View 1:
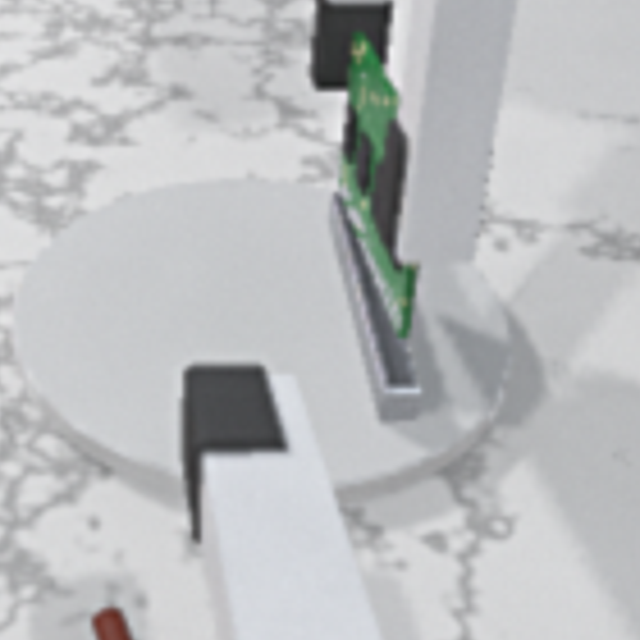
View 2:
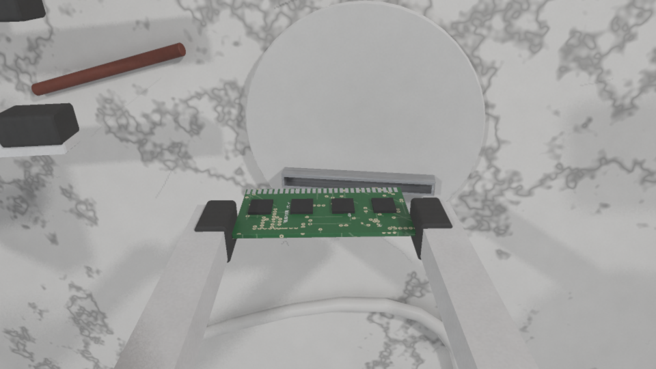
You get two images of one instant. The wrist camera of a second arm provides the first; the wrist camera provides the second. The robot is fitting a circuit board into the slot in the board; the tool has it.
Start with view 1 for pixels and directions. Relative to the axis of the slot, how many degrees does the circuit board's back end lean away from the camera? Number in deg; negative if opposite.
9
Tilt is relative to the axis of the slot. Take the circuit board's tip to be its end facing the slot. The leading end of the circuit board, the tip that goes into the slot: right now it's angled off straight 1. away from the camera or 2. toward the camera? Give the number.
2
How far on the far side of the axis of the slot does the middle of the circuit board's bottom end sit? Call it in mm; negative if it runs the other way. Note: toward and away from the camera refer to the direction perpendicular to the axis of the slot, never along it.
-12
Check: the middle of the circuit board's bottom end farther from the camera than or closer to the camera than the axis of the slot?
Closer
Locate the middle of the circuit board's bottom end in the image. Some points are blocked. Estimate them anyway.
(369, 255)
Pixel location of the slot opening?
(372, 281)
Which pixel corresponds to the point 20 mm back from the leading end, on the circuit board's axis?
(382, 148)
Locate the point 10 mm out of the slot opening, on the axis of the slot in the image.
(379, 237)
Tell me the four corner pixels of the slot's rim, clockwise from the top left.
(338, 195), (357, 195), (413, 386), (390, 386)
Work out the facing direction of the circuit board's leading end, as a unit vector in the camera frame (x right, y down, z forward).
[0.00, 0.87, 0.50]
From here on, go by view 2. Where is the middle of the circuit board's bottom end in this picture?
(323, 189)
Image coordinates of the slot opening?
(356, 185)
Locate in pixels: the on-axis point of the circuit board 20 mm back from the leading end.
(323, 217)
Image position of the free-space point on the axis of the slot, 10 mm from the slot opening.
(354, 196)
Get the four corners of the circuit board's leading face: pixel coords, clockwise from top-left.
(248, 188), (397, 187), (397, 190), (249, 192)
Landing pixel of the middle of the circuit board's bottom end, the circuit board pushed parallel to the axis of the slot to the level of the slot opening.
(328, 174)
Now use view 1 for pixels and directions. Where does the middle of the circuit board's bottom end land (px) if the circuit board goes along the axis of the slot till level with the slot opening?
(359, 318)
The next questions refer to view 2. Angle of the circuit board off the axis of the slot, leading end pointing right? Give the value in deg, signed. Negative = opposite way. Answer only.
-9
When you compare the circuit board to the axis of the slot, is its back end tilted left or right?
Right
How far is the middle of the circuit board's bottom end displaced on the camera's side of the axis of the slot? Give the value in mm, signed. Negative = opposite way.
2
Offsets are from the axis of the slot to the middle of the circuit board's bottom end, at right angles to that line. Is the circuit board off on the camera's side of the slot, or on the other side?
the camera's side
